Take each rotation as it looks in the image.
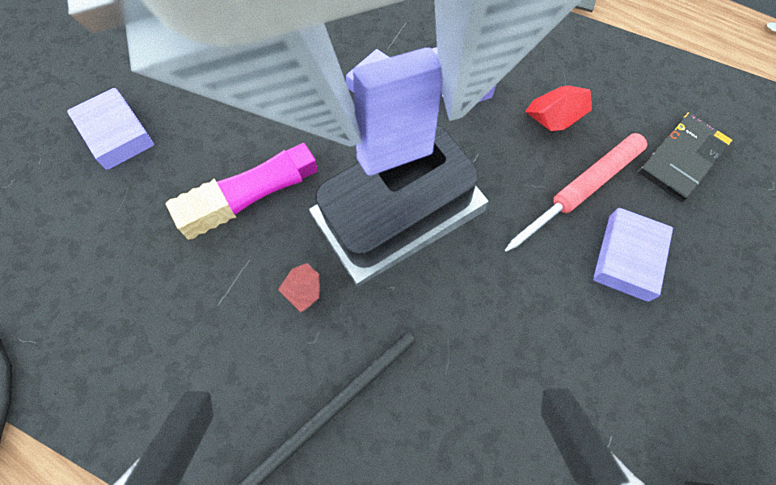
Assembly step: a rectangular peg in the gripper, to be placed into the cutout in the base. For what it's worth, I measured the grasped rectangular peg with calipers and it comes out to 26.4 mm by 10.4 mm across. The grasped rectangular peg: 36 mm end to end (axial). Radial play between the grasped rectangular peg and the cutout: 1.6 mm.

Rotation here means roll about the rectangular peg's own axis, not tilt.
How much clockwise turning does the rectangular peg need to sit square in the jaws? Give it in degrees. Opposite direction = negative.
18
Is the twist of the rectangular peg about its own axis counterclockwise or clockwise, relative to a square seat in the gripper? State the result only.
Counterclockwise
